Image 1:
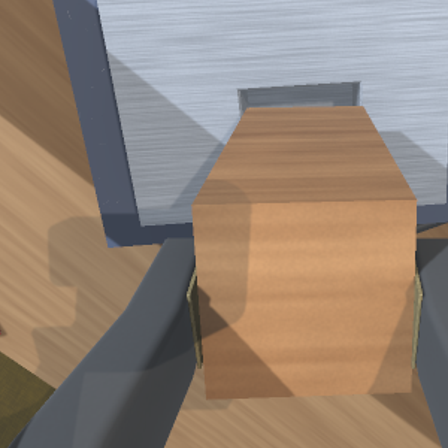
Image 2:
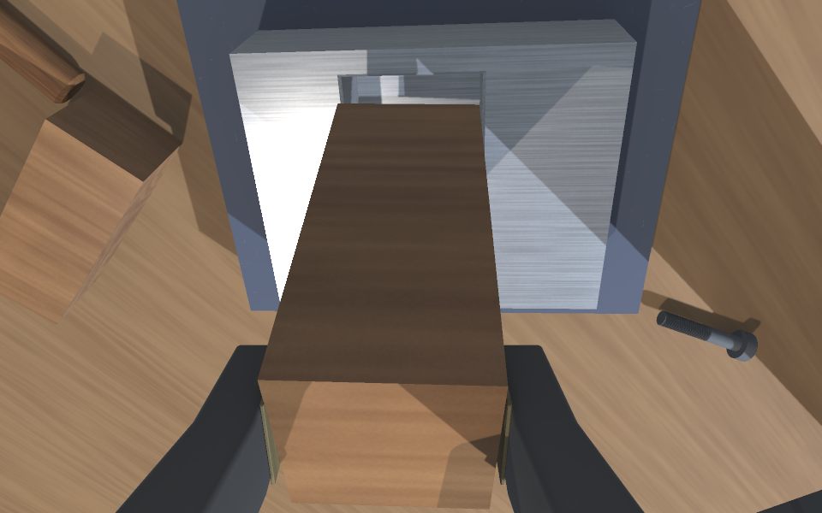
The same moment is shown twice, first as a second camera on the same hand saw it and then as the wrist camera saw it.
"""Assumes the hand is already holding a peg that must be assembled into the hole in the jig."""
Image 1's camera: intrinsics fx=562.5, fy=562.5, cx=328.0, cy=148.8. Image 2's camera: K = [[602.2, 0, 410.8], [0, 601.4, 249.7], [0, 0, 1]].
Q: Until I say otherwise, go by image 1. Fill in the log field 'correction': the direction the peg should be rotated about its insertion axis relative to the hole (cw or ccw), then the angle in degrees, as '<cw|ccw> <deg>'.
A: ccw 2

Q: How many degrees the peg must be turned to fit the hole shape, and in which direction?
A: 2° counterclockwise

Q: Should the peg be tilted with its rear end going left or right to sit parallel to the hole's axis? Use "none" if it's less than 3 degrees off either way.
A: none

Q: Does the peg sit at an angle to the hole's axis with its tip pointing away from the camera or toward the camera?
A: Away

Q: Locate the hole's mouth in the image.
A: [303, 143]

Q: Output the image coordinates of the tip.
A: [306, 162]

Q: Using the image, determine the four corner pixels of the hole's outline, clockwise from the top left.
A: [239, 91], [359, 83], [362, 191], [251, 199]

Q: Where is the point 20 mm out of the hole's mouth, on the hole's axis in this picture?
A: [305, 163]

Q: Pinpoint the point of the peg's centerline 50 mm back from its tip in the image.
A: [306, 211]

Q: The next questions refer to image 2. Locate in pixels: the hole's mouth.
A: [414, 142]

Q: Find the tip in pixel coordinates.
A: [409, 164]

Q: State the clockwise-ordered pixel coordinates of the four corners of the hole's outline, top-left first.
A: [340, 77], [482, 74], [480, 201], [354, 202]

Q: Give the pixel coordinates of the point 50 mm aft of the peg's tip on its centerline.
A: [400, 271]

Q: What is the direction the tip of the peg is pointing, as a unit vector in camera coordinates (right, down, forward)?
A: [0.04, -0.65, 0.76]

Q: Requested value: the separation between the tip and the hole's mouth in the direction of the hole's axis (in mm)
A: 18.5 mm

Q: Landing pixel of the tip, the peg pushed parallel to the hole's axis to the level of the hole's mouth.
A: [413, 141]

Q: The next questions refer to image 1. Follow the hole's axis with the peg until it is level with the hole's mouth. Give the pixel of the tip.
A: [304, 144]

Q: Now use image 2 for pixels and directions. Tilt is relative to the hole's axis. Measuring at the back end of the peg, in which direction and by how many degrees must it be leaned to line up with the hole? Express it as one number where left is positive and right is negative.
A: +3°

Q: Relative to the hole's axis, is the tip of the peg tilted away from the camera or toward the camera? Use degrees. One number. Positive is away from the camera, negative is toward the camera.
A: -7

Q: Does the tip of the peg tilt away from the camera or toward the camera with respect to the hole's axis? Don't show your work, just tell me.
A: Toward
